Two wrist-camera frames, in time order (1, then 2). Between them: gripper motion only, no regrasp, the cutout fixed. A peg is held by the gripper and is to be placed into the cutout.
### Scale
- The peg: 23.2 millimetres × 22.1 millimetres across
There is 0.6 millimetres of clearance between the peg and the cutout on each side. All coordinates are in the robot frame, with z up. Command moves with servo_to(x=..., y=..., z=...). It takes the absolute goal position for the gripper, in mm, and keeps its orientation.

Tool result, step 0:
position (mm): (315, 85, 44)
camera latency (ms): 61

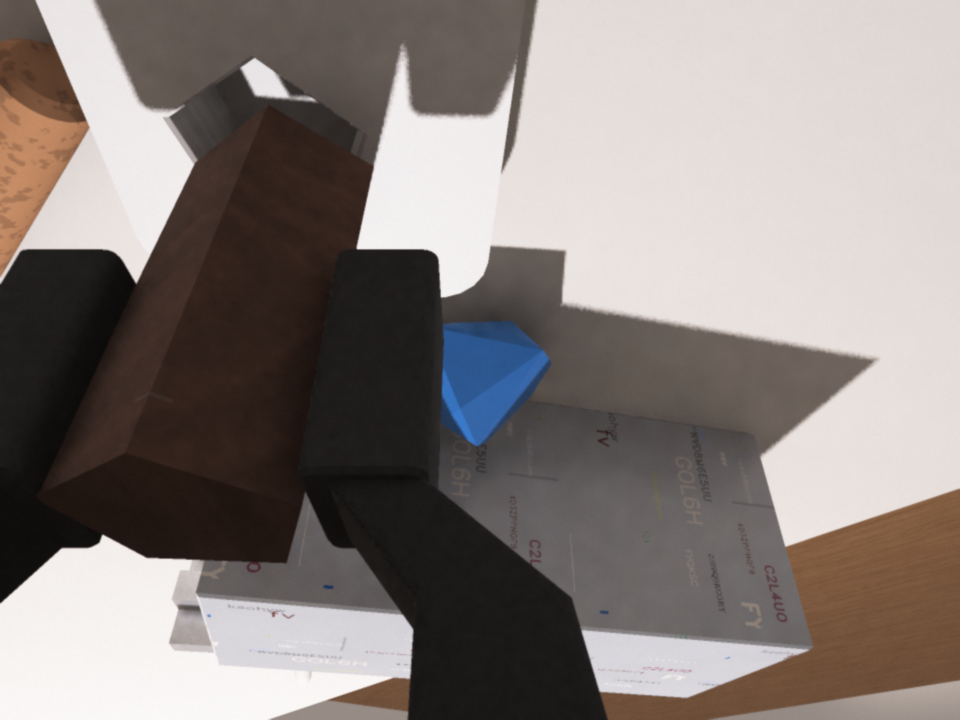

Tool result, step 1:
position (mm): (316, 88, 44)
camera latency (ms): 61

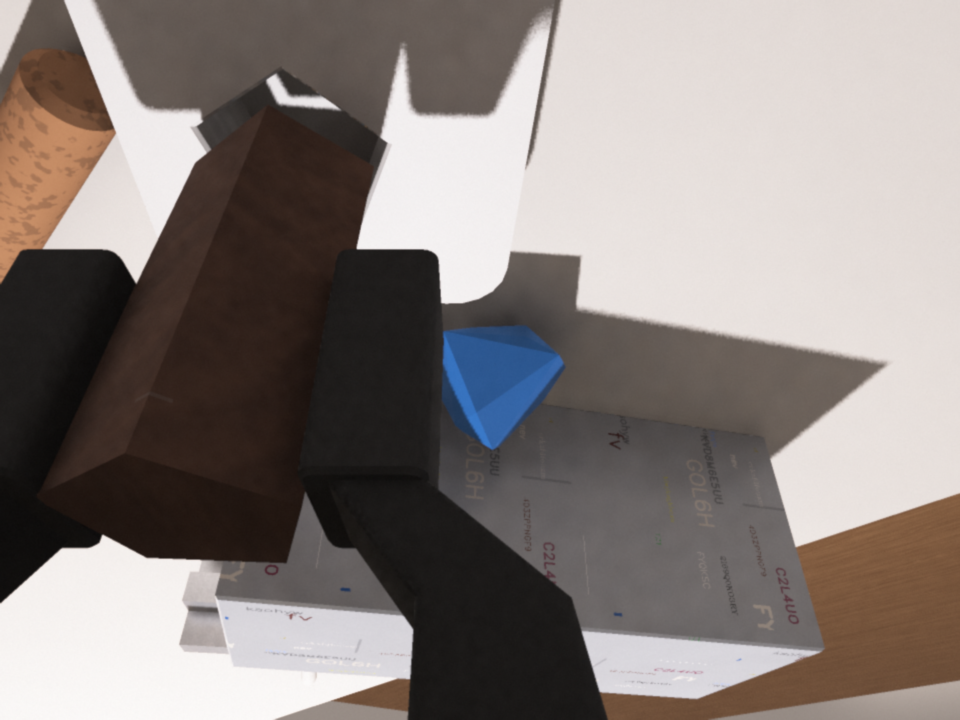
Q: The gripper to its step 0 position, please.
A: servo_to(x=315, y=85, z=44)

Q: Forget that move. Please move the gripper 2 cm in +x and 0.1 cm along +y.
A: servo_to(x=336, y=89, z=44)

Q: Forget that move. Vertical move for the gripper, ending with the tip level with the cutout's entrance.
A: servo_to(x=316, y=88, z=40)
